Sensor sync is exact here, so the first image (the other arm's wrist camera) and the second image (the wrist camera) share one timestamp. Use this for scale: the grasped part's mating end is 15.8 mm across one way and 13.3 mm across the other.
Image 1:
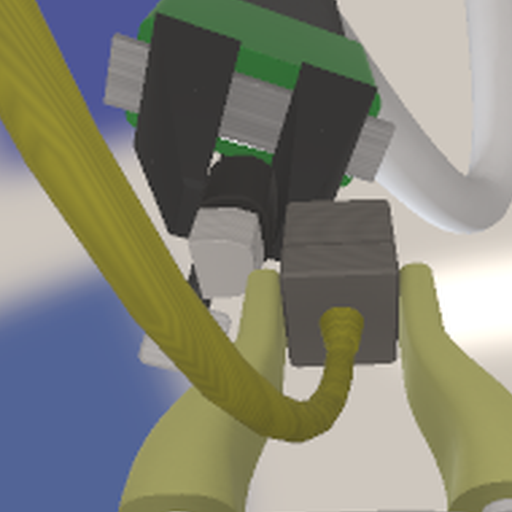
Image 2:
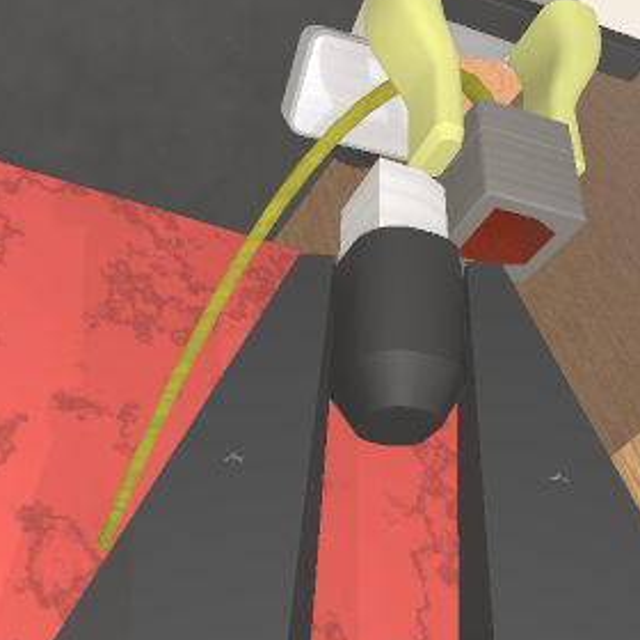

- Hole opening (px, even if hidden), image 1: x=340, y=246
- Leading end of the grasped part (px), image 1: x=225, y=270
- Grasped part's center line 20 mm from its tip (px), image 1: x=236, y=222
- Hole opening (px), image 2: x=507, y=241
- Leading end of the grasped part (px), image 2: x=395, y=194
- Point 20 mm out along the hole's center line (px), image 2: x=517, y=337
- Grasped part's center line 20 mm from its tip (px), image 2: x=396, y=294
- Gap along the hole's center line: 1.8 mm
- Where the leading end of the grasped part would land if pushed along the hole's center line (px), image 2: x=395, y=186
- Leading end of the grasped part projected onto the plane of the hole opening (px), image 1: x=223, y=275

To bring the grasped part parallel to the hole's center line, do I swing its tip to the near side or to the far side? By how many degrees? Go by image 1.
1° to the far side

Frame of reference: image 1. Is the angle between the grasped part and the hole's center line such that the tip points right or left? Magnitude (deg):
0°

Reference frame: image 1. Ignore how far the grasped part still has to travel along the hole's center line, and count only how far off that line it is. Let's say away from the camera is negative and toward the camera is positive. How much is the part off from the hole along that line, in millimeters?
-11.1 mm

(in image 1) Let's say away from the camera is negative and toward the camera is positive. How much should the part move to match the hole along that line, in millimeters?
+11.1 mm

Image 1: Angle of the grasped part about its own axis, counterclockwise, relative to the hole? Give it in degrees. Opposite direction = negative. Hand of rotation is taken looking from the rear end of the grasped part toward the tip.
-2

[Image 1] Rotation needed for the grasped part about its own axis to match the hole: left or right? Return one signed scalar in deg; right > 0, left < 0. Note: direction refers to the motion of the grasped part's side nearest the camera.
2

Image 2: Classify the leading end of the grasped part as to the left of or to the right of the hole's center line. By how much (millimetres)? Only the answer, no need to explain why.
19.5 mm left

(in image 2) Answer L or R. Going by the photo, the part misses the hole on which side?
L
